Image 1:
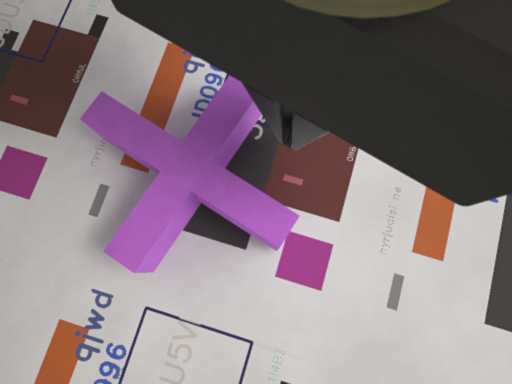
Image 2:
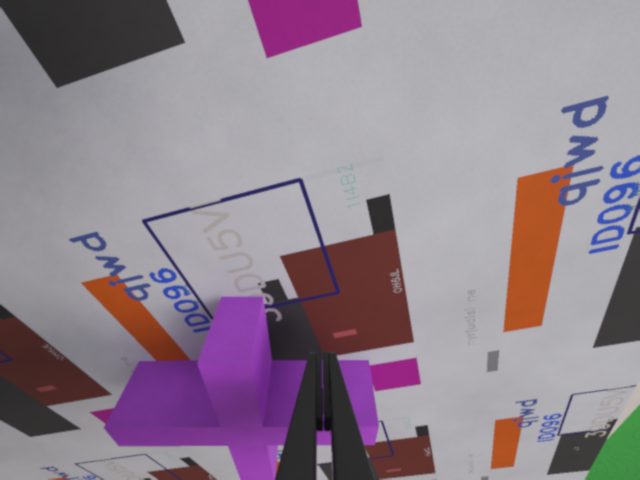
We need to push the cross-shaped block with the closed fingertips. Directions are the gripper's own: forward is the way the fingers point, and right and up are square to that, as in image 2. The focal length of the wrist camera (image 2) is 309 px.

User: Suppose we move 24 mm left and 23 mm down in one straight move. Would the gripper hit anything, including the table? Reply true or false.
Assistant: true

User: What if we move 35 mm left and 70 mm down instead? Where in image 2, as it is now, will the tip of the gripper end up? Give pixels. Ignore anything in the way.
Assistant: [253, 443]

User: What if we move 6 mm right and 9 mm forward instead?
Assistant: [338, 338]
